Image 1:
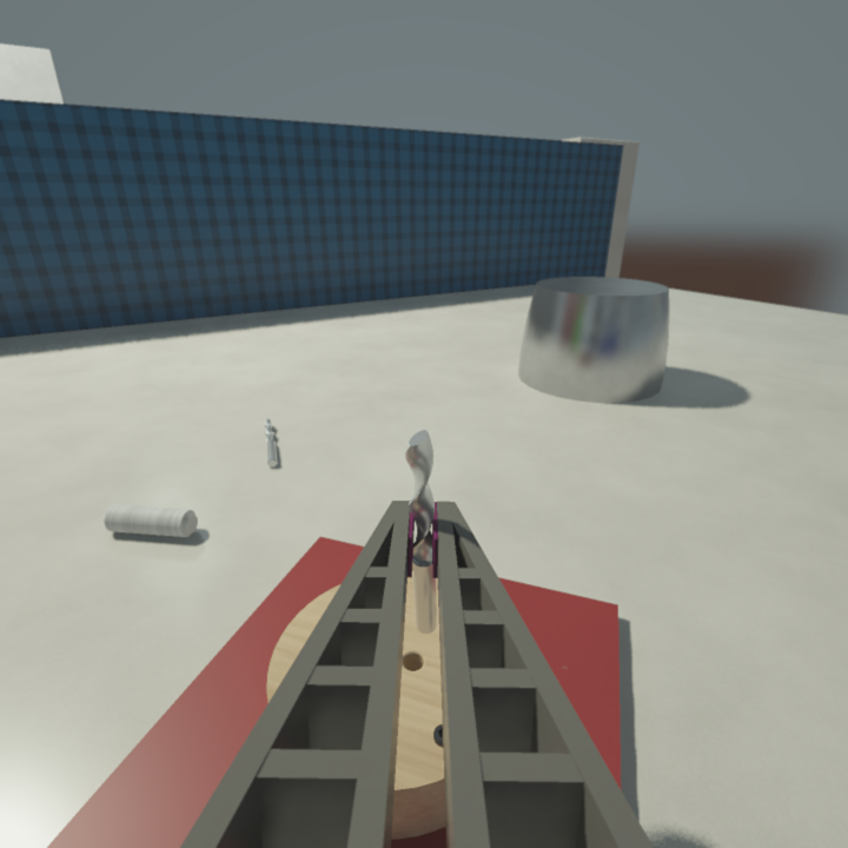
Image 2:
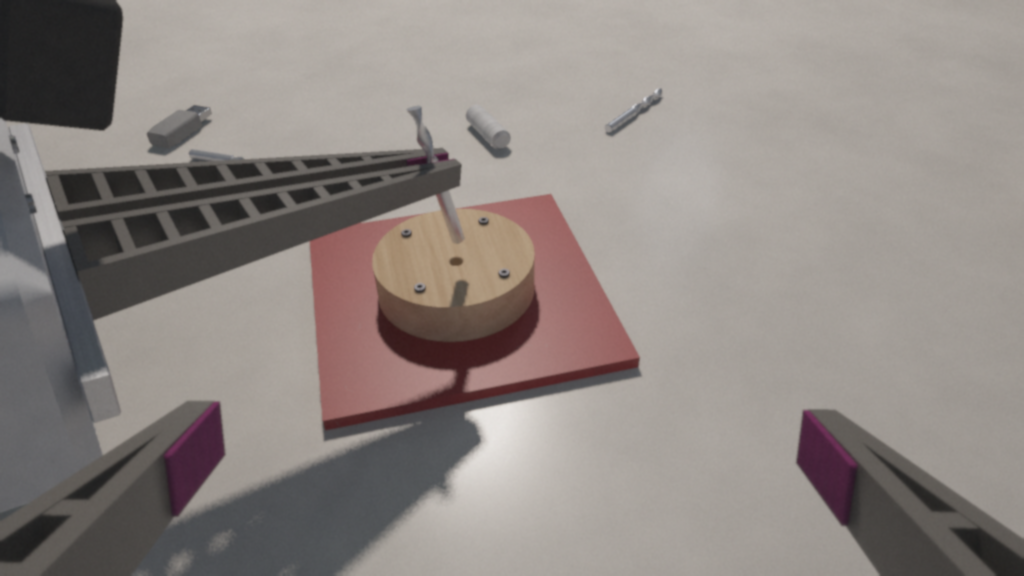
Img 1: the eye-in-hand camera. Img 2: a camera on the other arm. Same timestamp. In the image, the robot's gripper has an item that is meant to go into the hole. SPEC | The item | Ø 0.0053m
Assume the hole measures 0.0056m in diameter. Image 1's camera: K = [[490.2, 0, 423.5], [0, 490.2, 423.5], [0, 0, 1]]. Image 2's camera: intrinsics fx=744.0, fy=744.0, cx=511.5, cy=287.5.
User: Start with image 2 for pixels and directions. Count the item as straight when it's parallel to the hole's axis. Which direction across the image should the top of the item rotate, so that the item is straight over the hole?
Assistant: Right

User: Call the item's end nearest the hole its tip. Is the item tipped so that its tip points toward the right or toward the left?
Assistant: Its tip points toward the right.

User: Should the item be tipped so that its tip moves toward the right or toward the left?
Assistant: Its tip should move toward the left.

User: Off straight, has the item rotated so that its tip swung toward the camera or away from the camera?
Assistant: Away from the camera

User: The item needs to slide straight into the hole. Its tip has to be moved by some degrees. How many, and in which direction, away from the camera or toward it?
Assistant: 4 degrees, toward the camera.

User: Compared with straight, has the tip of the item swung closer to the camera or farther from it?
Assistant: farther

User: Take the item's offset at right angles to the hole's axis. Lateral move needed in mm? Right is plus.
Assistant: -1.6 mm

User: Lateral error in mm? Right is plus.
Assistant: 1.6 mm

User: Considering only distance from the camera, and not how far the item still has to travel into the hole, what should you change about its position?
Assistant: Move it farther from the camera

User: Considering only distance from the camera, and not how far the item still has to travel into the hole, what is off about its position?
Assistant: It is too close to the camera

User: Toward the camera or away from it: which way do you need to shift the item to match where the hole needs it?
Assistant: Away
